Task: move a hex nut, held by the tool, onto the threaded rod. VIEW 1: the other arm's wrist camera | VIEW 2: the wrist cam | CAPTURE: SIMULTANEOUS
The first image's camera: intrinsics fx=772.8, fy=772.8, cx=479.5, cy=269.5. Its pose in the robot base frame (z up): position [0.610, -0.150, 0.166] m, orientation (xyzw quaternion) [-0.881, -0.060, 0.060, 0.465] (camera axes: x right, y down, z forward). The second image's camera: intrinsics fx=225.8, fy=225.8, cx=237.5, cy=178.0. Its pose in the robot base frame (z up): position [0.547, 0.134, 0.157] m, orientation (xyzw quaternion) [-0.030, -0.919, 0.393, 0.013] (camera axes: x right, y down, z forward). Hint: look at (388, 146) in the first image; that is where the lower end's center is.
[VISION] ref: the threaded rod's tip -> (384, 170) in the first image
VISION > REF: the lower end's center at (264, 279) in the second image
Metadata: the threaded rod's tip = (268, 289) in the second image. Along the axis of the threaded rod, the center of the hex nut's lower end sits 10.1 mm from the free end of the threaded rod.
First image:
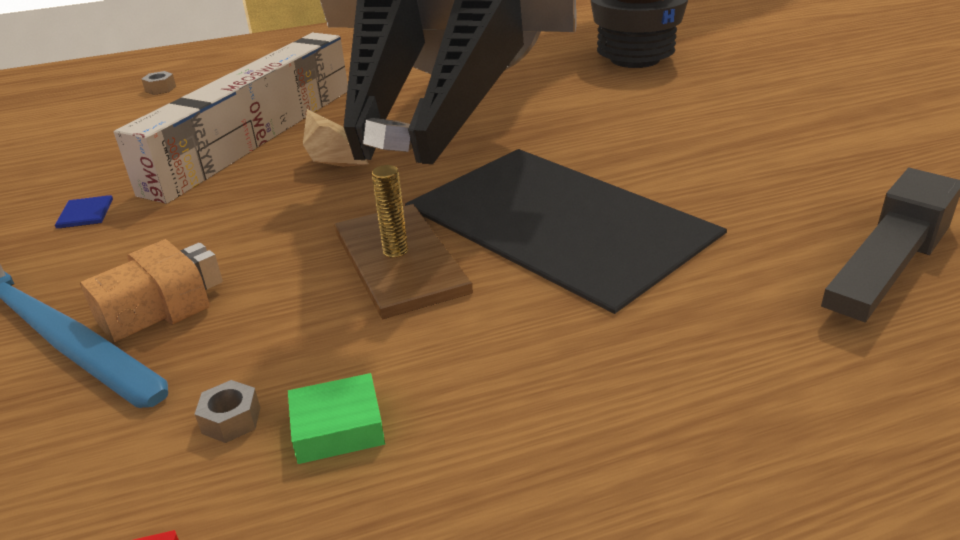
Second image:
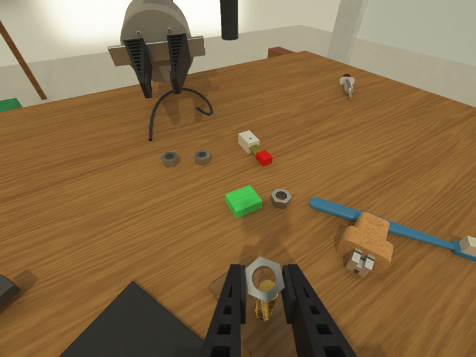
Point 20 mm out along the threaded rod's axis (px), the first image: (378, 119)
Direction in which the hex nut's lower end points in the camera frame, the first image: [-0.16, 0.95, 0.28]
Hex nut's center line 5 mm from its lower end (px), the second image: (264, 278)
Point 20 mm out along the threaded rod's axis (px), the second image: (273, 271)
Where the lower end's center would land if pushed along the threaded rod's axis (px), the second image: (262, 287)
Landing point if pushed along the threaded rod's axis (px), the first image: (391, 172)
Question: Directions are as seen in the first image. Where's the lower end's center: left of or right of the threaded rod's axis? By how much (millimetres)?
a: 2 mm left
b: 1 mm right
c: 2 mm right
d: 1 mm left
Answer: c
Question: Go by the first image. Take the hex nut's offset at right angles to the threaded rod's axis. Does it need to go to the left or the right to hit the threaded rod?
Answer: left
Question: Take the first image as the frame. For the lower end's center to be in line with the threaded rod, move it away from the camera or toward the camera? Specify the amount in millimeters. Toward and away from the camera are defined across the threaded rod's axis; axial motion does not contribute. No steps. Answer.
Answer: 2 mm away
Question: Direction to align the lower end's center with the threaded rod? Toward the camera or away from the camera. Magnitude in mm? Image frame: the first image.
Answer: 2 mm away
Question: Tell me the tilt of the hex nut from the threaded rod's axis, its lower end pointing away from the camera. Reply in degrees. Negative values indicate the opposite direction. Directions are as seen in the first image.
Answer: -16
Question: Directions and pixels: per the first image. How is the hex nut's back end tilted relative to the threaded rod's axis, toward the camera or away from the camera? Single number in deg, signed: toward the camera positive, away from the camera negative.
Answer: -16
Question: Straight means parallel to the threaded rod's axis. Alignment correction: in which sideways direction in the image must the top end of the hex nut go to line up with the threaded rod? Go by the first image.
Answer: Left
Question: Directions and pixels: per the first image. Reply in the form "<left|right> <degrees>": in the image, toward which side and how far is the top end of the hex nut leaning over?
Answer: right 14
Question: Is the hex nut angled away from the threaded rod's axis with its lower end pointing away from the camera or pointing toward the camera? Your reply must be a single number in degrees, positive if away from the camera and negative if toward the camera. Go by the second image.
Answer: 21
